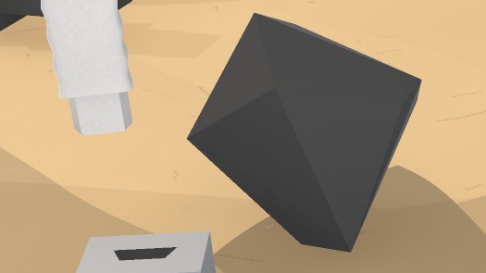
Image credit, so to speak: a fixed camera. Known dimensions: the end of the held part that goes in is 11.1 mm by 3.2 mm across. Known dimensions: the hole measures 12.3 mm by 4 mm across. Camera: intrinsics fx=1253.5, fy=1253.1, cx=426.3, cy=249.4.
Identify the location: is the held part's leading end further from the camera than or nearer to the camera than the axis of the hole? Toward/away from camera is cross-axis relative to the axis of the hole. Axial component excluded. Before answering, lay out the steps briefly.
Bottom at (103, 130), hole at (143, 254)
Gap along the axis ≈ 20.7 mm
Pushed straight in, it lands at (121, 223)
Its miss has a component of 33.5 px further from the camera
Scale that way ≈ 2.44 px/mm
Offset = 33.5 / 2.44 = 13.7 mm
So: Further
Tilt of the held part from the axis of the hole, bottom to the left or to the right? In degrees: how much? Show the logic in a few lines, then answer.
Bottom at (103, 130)
20 mm back along its center line: (85, 31)
If it were straight, that would be at (85, 31)
The difference has a component of 0.0 px to the left
At about 5.59 px/mm, that's 0.0 / 5.59 = 0.0 mm
Its top leans asin(0.0 / 20) = 0° that way
So: 0°
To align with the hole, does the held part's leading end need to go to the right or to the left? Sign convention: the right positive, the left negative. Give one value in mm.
3.2
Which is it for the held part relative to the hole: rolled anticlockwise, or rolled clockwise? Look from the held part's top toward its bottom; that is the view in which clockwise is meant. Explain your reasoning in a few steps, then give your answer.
Across its bottom, its midline runs from (77, 133) to (130, 126)
Matched to the hole, that would run from (77, 131) to (130, 128)
So it's rolled about 10° anticlockwise
So: Anticlockwise
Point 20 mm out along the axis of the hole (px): (127, 160)
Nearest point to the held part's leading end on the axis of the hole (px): (126, 157)
